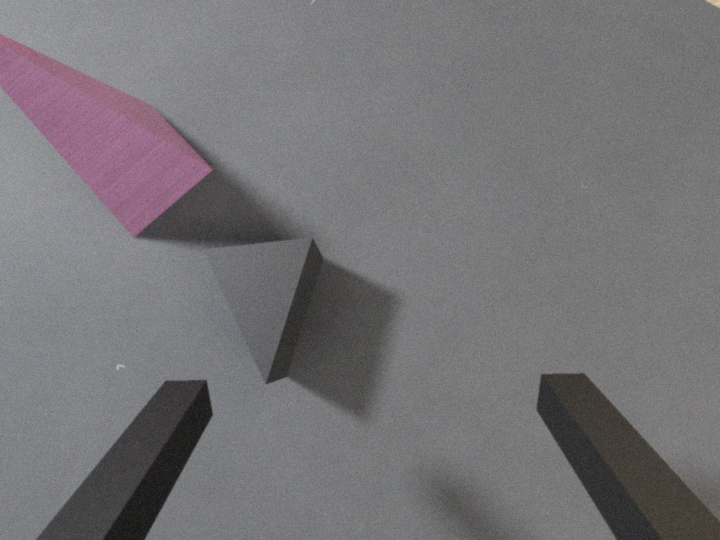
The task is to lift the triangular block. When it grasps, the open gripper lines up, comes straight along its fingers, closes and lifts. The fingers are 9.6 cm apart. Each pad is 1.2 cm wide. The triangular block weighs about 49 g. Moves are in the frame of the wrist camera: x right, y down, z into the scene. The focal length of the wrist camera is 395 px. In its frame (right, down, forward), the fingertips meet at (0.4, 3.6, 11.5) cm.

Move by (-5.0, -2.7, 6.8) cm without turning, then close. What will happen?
It's held firmly, and lifts cleanly.
